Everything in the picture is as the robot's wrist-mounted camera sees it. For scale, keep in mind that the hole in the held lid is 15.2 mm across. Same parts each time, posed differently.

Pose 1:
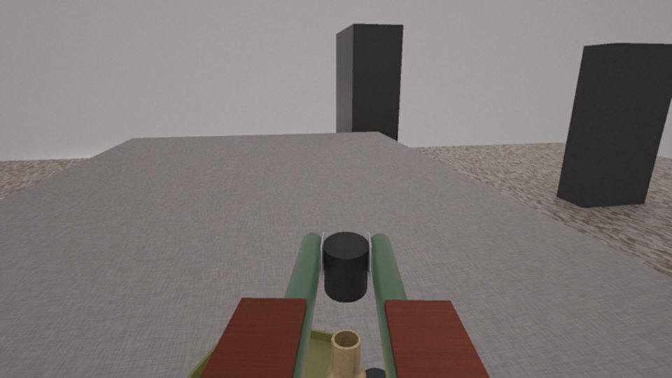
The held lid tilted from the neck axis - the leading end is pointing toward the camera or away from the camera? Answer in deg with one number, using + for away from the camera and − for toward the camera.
10.8

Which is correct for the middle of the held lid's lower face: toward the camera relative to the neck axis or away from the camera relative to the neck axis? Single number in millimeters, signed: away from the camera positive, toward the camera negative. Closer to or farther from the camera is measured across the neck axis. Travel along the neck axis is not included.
3.5

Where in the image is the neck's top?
(346,338)

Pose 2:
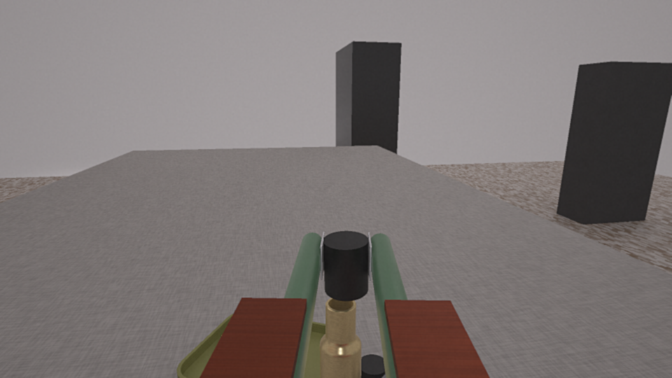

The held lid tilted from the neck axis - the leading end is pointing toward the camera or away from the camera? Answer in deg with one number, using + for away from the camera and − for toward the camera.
2.9

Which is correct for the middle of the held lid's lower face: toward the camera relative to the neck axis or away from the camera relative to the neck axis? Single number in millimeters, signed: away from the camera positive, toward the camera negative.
-0.1

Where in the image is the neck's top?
(340,303)

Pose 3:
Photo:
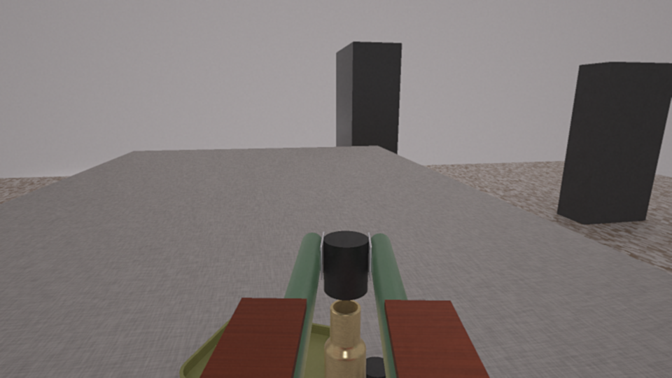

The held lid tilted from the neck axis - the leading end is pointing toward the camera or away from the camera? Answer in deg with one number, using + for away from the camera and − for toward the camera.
0.0

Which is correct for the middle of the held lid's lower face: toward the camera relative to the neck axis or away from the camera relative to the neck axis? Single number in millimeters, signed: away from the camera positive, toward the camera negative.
0.0

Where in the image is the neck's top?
(345,306)

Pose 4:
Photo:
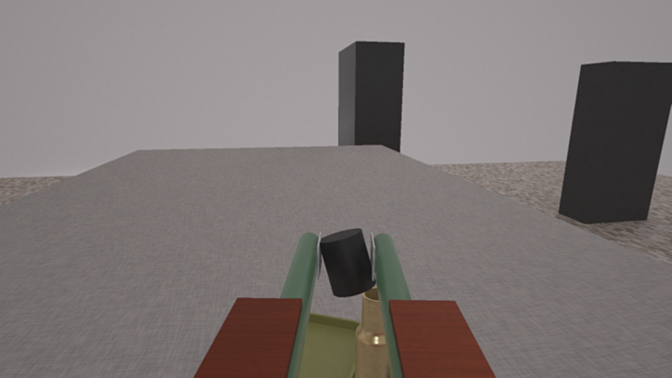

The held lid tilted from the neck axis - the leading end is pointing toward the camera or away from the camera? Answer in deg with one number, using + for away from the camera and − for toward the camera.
-8.9

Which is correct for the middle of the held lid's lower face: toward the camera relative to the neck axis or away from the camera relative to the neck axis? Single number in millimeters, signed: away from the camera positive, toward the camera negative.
-9.7

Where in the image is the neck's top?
(377,294)

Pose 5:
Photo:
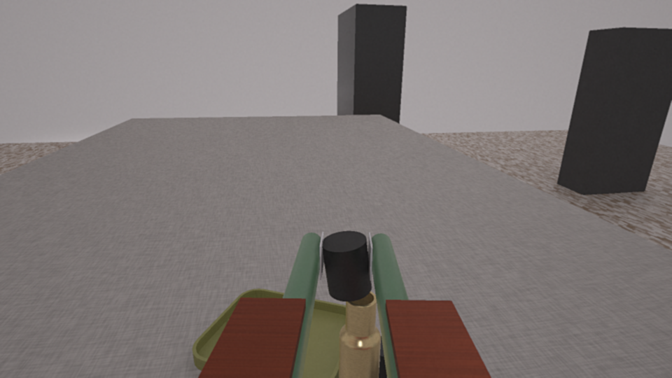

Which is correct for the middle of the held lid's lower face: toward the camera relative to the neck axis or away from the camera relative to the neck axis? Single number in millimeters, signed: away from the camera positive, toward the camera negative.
0.2

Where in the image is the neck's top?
(361,297)

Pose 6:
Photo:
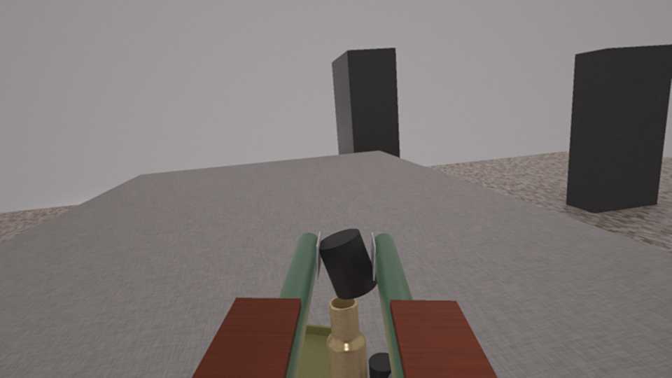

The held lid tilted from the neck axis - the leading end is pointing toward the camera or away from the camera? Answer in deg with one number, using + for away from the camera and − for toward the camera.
-1.9

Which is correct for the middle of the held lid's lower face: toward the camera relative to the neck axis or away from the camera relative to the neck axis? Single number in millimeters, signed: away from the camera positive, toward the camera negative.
-12.1

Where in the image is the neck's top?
(343,302)

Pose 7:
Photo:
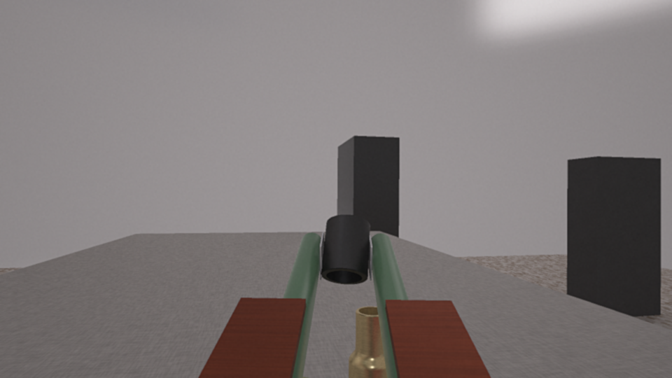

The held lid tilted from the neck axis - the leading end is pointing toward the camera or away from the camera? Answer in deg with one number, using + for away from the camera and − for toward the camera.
-31.6

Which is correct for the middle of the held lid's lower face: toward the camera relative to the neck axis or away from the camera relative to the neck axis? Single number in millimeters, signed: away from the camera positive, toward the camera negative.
-6.4

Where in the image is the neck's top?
(371,310)

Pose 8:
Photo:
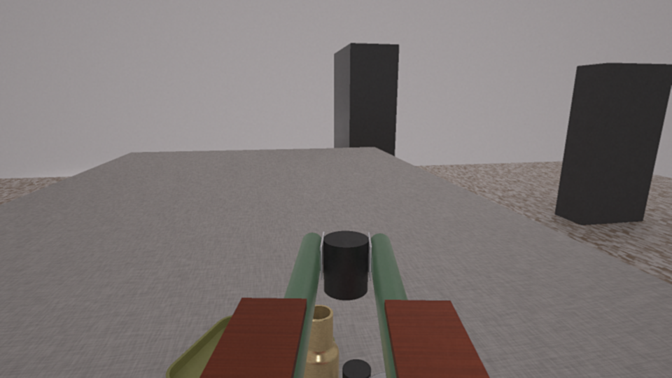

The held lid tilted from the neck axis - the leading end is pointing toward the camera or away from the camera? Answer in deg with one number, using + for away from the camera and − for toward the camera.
0.0

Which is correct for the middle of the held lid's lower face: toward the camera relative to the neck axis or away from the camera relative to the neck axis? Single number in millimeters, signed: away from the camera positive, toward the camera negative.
-5.5

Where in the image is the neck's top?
(318,312)
